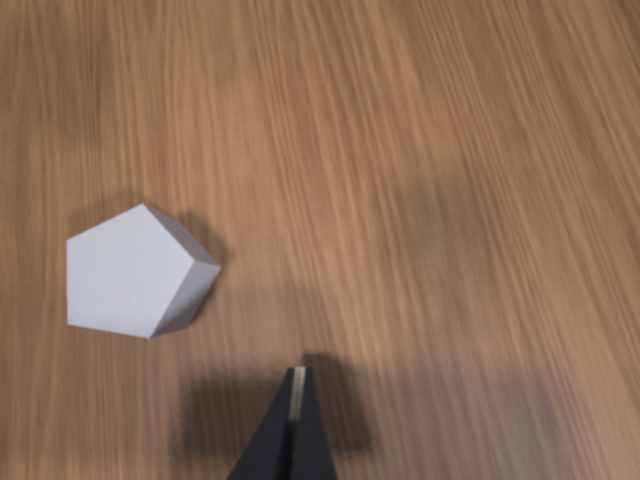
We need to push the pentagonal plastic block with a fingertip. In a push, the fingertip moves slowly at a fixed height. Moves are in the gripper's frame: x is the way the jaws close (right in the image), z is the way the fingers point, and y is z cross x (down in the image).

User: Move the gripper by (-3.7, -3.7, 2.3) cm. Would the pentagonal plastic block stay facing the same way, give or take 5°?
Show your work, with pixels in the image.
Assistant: The push goes from (301, 382) to (202, 257).
In the image, it goes mostly up.
The center of mass is at (146, 274). Projected to the push's height, it's at (151, 274).
The push's line passes right of the center of mass.
Pushing up, right of the center of mass, turns it counterclockwise.
Answer: No
